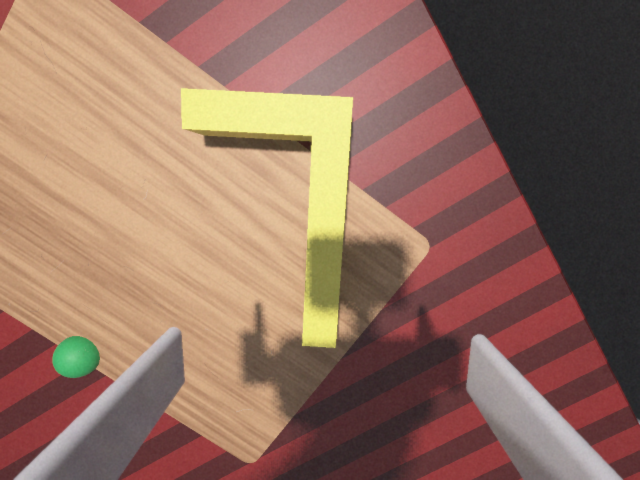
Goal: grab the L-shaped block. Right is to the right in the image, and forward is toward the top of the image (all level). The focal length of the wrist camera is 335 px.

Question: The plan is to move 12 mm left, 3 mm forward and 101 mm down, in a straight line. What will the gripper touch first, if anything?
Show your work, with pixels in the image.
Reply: Path of the gripper's tip: (324, 359) to (307, 270)
Height above the table: 119 mm to 18 mm
Nothing is in the way.
Answer: Nothing

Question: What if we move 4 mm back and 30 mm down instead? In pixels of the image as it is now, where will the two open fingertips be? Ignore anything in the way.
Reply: (214, 326) and (438, 332)

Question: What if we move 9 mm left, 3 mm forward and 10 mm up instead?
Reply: (142, 364) and (451, 372)
